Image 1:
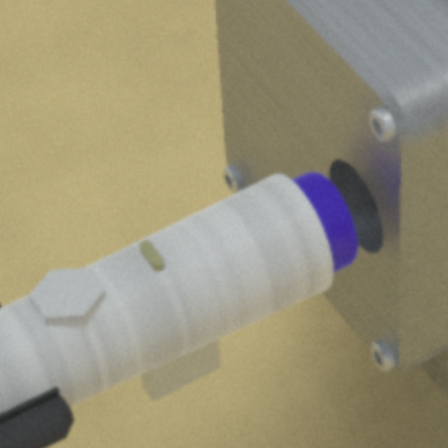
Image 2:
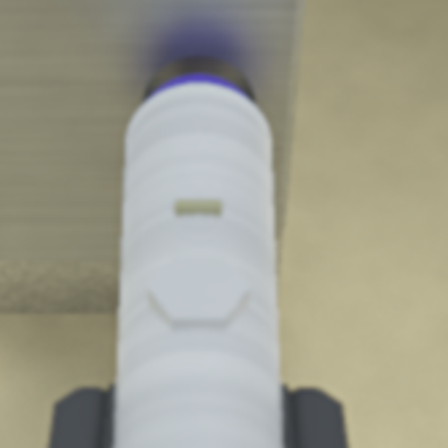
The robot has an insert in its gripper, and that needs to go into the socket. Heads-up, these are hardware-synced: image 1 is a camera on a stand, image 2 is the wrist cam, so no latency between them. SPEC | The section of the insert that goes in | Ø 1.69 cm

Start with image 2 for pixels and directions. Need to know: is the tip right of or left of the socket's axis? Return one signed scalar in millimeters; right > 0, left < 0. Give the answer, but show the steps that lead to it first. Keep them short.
Tip at (198, 122), socket at (198, 106)
Gap along the axis ≈ 4.5 mm
Pushed straight in, it lands at (198, 105)
Its miss has a component of 0.6 px left
Scale that way ≈ 6.57 px/mm
Offset = 0.6 / 6.57 = 0.1 mm
Answer: -0.1

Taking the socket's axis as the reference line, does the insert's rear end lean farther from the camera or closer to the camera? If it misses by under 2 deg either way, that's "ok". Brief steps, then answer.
Tip at (198, 122)
50 mm back along its center line: (198, 383)
If it were straight, that would be at (198, 382)
The difference has a component of 0.5 px farther from the camera
At about 5.76 px/mm, that's 0.5 / 5.76 = 0.1 mm
Its rear end leans asin(0.1 / 50) = 0° that way
Answer: ok

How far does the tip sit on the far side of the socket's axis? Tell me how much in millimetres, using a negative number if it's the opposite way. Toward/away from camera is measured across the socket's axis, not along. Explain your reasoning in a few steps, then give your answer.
Image 2: tip at (198, 122), socket at (198, 106)
Image 1: tip at (332, 217), socket at (355, 206)
Let g be the gap along the axis, d the offset away from image 2's camera, and s the offset to the right in image 2
s ≈ -0.1 mm
In image 2 it looks 2.4 mm out along the axis: 0.55 g + 0.84 d = 2.4
In image 1 it looks 4.2 mm out along the axis: 0.93 g + 0.28 d - 0.24 s = 4.2
Solving: g = 4.5 mm, d = -0.1 mm
Answer: -0.1

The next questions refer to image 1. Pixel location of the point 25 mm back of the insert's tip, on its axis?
(195, 281)

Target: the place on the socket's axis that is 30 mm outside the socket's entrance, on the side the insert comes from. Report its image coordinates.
(192, 283)

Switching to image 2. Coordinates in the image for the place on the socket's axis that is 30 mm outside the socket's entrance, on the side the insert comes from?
(199, 236)

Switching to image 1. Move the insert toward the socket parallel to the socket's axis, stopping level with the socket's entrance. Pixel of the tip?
(355, 206)
